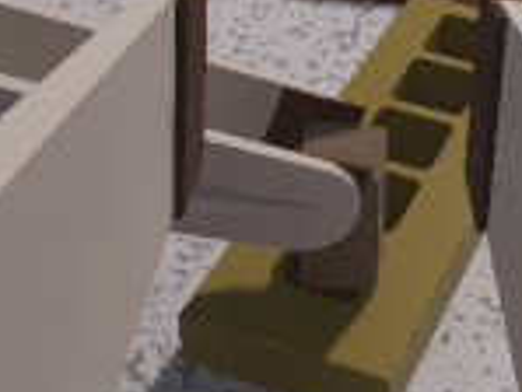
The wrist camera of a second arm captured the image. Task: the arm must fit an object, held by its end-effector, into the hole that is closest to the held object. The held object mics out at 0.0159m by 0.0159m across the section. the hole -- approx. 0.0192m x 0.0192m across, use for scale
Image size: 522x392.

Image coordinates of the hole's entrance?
(327, 260)
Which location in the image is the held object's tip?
(341, 260)
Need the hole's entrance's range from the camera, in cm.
27.3 cm
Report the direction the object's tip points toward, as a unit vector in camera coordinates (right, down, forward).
[-0.05, 0.76, 0.64]
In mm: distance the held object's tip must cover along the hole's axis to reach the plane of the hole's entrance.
1.4 mm
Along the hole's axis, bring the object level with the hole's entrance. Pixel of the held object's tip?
(341, 264)
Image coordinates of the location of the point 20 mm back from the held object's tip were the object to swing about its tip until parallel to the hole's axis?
(344, 188)
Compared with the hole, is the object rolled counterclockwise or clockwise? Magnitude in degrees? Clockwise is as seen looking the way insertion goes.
17 deg counterclockwise
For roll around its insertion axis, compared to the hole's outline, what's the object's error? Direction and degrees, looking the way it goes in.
Counterclockwise 17°
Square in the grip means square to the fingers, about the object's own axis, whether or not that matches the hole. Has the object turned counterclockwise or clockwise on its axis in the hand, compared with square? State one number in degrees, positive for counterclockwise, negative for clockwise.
-10
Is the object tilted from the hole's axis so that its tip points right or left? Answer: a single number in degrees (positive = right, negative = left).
1
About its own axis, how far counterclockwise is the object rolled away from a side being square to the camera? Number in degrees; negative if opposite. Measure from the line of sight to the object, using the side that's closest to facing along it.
-6
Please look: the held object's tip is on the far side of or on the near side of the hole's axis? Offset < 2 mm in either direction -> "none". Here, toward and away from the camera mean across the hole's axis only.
none
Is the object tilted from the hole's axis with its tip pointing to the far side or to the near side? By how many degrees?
2 deg to the far side
